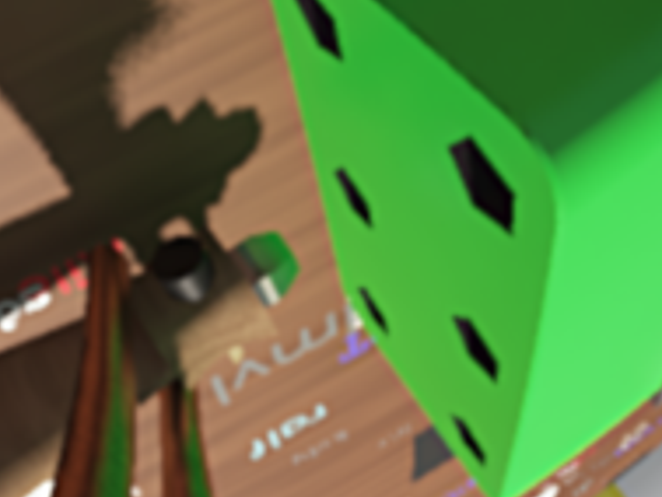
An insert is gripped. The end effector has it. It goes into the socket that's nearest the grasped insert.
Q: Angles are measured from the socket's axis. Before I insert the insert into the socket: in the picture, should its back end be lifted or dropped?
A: Lifted
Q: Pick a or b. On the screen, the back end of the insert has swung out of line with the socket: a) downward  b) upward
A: a
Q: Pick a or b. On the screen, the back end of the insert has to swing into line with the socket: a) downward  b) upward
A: b
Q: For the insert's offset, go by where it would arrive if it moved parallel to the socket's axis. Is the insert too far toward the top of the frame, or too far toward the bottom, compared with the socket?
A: Too far toward the bottom
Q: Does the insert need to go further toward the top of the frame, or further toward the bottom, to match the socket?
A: Further toward the top
